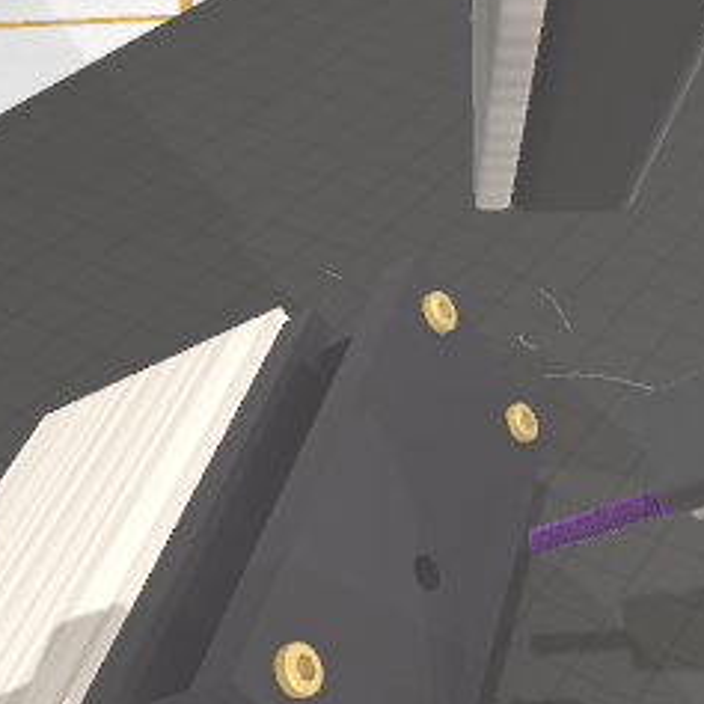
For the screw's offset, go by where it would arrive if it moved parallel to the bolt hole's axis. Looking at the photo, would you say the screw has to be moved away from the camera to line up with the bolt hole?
No
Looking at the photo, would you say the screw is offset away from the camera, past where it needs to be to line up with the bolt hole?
Yes
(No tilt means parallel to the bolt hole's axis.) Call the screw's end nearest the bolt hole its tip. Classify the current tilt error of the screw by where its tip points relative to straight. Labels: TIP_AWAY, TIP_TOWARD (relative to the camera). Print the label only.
TIP_TOWARD
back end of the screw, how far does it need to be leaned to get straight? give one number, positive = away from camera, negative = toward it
-10°
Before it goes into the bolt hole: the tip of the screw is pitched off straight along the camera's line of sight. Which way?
Toward the lens
